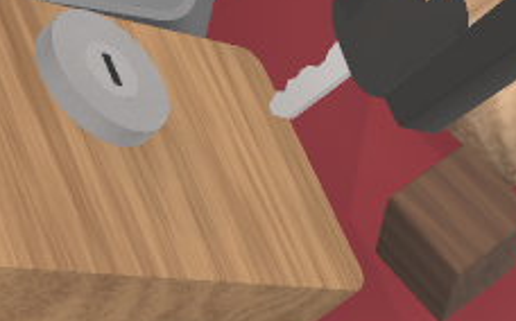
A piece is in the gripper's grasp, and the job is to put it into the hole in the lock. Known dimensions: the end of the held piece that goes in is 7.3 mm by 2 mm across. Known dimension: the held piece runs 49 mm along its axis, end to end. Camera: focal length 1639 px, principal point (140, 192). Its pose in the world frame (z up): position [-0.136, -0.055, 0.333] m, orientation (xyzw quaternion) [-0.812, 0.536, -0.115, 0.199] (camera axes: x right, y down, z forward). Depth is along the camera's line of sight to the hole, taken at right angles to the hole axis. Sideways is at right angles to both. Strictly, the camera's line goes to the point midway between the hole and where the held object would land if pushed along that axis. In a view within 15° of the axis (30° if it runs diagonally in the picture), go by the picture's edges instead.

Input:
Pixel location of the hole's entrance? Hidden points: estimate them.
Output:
(111, 69)

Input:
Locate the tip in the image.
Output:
(274, 109)

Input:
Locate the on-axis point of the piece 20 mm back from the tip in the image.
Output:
(342, 58)

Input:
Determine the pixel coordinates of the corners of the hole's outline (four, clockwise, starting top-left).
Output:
(100, 52), (109, 54), (123, 86), (114, 84)

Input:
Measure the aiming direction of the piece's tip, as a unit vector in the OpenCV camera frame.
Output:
[-0.60, 0.46, 0.65]

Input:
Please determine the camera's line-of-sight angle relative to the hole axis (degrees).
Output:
59.5

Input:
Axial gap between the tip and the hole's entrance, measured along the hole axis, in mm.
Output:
9 mm

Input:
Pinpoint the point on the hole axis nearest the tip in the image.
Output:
(141, 41)

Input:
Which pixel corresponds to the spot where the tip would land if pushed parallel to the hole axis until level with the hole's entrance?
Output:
(243, 135)

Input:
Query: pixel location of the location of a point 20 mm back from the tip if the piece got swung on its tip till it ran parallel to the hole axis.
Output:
(344, 50)

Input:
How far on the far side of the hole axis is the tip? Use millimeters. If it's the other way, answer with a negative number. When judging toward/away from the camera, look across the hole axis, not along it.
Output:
22

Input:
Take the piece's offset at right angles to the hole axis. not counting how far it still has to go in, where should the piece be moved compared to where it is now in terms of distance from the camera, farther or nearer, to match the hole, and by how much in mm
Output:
nearer, 22 mm

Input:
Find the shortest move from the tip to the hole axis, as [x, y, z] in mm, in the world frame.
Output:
[-8.4, 24.5, 23.2]

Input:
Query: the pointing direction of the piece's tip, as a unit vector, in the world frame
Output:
[-0.36, 0.52, -0.77]

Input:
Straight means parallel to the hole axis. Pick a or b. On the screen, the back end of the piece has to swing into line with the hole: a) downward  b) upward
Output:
b

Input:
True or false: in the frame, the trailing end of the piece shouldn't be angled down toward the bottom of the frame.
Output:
True

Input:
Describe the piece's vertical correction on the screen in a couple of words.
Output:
Move it up

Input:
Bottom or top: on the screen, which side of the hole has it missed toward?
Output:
bottom

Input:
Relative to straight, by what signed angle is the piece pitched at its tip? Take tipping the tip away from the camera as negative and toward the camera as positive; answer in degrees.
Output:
-8.2°

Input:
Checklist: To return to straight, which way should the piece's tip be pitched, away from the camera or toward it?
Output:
The tip should be pitched 8.2° toward the camera.

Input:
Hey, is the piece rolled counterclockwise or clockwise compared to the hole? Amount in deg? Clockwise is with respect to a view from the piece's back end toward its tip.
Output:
Unclear from this view: probably between 17.0° clockwise and 11.0° counterclockwise. I'd look again from closer, or from another side.

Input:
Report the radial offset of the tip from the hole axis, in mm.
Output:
35
